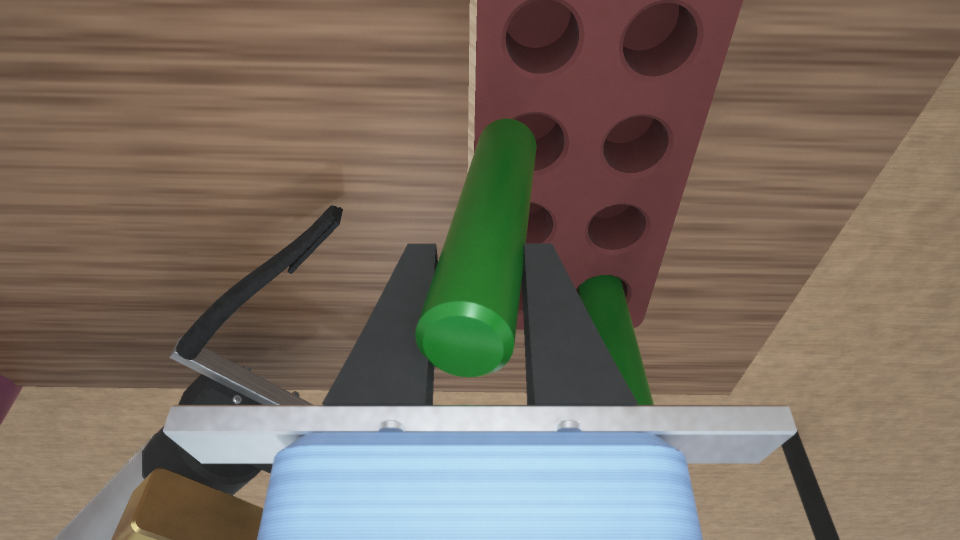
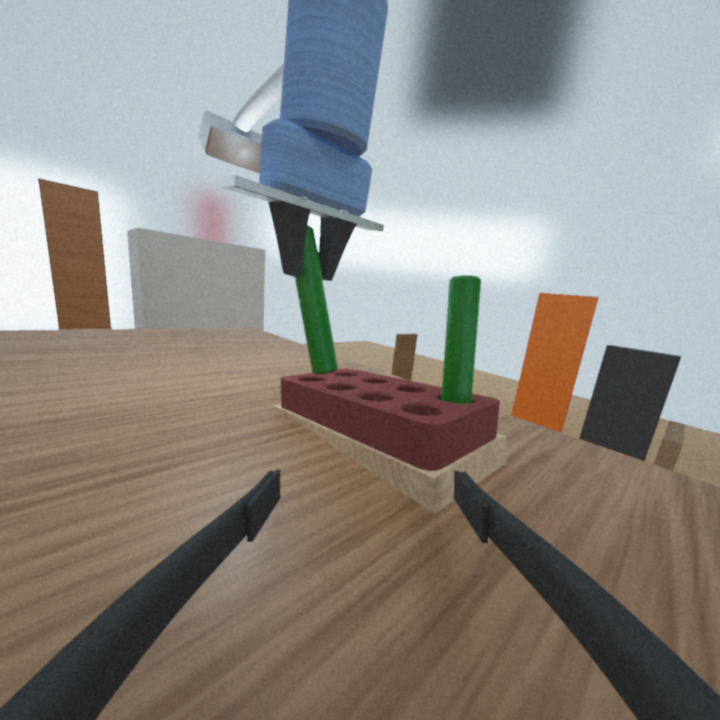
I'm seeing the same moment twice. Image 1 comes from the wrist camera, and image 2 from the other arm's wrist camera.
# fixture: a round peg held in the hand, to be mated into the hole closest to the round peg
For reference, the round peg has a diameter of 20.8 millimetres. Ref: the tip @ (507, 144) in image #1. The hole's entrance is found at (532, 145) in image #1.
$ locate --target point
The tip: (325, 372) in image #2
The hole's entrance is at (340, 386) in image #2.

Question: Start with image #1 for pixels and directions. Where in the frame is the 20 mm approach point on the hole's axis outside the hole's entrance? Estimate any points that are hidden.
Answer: (536, 174)
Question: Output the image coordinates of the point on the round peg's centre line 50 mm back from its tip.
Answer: (492, 211)
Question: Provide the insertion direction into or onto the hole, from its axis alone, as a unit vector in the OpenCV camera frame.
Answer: [0.00, -0.67, 0.74]
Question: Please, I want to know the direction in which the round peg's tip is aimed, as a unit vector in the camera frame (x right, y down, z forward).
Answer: [0.12, -0.56, 0.82]
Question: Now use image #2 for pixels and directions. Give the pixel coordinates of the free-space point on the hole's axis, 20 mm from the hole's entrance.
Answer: (341, 361)
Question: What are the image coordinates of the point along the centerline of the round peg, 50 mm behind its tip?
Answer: (314, 308)
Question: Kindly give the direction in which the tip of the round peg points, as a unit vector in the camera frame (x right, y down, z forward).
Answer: [0.16, 0.97, 0.16]
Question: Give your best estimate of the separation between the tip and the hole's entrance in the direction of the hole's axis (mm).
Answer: 11.6 mm
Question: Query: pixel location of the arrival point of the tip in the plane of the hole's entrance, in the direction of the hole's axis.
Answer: (325, 386)
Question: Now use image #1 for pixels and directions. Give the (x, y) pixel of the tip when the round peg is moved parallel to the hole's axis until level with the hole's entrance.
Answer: (506, 129)
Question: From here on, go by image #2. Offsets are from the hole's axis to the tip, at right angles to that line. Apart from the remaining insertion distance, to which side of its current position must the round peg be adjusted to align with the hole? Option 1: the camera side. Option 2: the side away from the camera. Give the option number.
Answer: 2
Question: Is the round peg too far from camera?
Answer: No
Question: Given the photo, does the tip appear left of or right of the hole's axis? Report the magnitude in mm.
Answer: Left, 12.2 mm
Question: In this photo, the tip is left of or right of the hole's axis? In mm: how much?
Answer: Left, 12.2 mm
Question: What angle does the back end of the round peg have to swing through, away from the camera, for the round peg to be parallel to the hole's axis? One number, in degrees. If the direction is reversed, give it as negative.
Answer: -1.3
